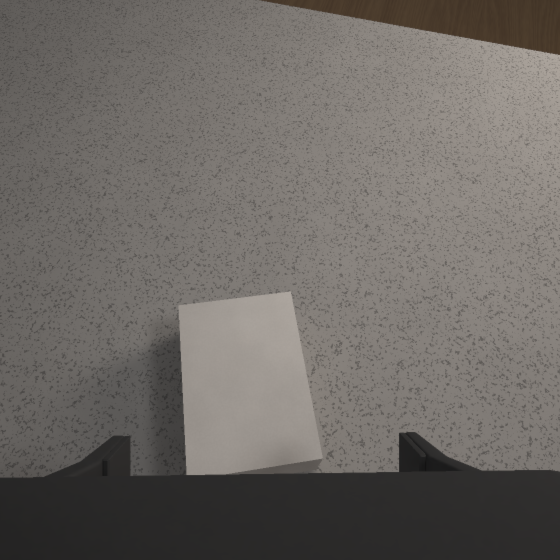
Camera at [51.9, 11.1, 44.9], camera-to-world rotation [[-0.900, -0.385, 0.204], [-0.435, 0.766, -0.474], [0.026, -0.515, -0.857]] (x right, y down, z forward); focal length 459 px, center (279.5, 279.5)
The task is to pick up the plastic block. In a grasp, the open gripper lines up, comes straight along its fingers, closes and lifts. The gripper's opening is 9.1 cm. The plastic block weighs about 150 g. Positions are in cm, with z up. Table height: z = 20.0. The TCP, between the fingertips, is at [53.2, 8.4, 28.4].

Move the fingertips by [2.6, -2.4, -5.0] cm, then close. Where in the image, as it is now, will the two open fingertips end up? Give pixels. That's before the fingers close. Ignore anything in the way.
[142, 400] and [335, 399]

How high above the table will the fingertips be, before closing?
3.4 cm

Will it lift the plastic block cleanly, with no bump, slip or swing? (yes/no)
no

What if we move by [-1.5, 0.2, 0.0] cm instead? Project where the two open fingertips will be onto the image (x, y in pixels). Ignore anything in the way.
[164, 482] and [438, 478]

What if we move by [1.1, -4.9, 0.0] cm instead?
[180, 325] and [410, 323]

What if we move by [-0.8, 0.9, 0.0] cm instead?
[135, 493] and [413, 489]

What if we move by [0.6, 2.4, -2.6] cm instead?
[96, 522] and [345, 518]
